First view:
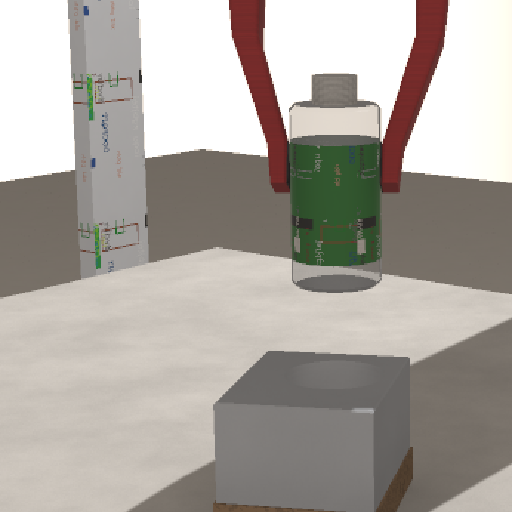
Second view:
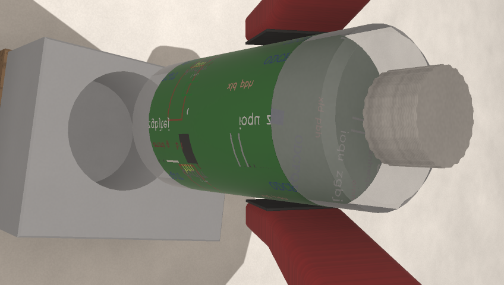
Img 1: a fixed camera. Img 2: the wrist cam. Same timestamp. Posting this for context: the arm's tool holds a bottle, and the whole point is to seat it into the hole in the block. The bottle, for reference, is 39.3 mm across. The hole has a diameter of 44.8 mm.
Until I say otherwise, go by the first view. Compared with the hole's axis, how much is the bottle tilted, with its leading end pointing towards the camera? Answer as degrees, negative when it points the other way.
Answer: 0
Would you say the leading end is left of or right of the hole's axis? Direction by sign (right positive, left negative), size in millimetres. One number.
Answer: 1.4
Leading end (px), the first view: [336, 283]
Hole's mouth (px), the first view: [334, 374]
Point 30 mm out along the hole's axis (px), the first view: [333, 308]
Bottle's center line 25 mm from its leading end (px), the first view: [336, 227]
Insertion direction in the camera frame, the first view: [0.01, 0.98, 0.20]
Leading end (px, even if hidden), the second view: [185, 125]
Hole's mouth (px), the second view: [126, 131]
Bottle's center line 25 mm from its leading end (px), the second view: [233, 123]
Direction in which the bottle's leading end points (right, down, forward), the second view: [-0.63, 0.00, 0.77]
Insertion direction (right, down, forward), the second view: [-0.63, -0.01, 0.77]
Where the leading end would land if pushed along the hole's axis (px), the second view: [126, 127]
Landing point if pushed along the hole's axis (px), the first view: [337, 374]
